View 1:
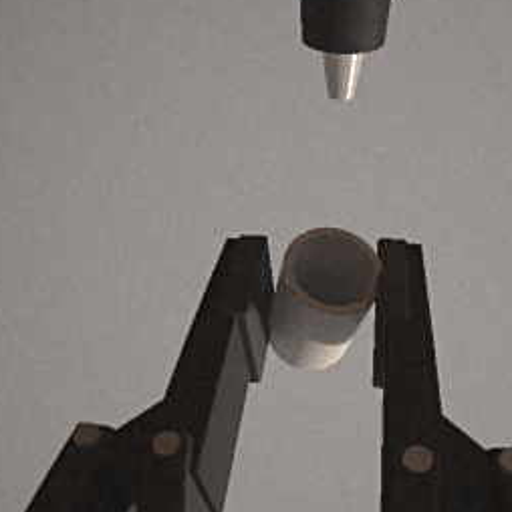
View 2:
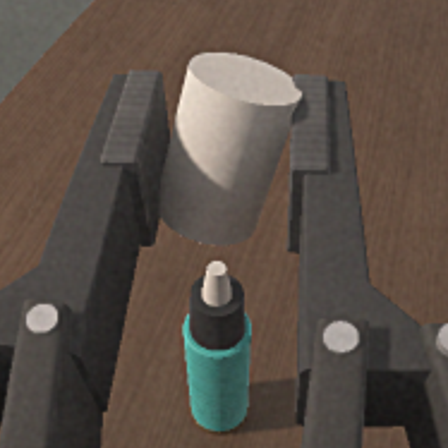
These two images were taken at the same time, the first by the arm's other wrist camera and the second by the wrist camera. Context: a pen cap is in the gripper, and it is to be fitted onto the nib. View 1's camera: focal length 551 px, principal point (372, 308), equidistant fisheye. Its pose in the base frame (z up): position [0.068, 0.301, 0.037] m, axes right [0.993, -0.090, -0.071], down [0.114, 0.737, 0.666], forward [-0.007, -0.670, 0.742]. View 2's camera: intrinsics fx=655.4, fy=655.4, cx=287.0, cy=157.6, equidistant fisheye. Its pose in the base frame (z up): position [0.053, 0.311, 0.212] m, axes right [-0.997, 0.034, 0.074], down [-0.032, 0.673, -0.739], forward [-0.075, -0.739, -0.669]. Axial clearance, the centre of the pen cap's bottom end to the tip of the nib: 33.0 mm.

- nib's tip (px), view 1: (340, 94)
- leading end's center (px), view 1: (334, 268)
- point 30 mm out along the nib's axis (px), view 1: (335, 220)
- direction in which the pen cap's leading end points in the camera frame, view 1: [0.27, -0.45, -0.85]
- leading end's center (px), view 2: (206, 213)
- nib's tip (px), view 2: (216, 268)
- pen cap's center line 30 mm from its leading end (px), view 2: (245, 79)
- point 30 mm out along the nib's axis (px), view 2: (216, 183)
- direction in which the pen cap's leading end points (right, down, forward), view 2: [-0.29, 0.84, 0.46]
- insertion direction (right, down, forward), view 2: [-0.07, 0.74, 0.67]
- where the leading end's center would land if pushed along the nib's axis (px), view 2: (209, 306)
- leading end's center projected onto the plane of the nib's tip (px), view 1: (339, 125)

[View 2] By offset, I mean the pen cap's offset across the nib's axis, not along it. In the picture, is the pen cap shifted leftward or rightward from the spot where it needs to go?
It's shifted leftward.

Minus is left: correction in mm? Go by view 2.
2.0 mm

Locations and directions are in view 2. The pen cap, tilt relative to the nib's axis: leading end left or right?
left

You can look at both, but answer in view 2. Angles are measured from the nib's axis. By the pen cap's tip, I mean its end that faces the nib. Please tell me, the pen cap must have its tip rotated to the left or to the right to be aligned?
To the right.

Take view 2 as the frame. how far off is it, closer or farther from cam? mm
closer, 11.6 mm

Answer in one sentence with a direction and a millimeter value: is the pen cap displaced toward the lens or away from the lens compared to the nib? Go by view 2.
It is displaced 11.6 mm toward the lens.

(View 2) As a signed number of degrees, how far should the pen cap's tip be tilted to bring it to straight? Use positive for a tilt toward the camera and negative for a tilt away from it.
-12°

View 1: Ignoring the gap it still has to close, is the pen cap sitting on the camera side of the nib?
Yes

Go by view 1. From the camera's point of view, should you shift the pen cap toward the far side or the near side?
The far side
